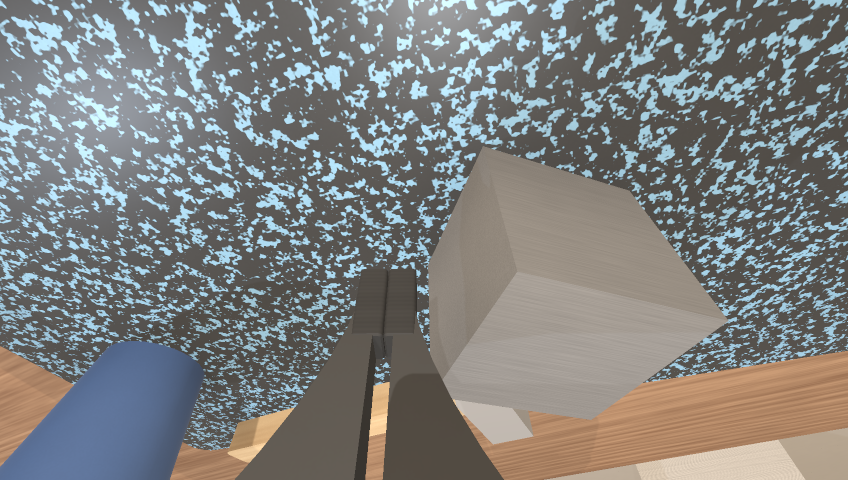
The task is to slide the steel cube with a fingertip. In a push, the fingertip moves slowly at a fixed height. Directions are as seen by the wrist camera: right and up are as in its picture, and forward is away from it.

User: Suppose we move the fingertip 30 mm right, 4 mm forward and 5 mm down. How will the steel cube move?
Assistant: It slides along with almost no turn.

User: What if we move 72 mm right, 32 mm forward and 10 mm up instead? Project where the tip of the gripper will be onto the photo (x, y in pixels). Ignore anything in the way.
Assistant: [582, 245]
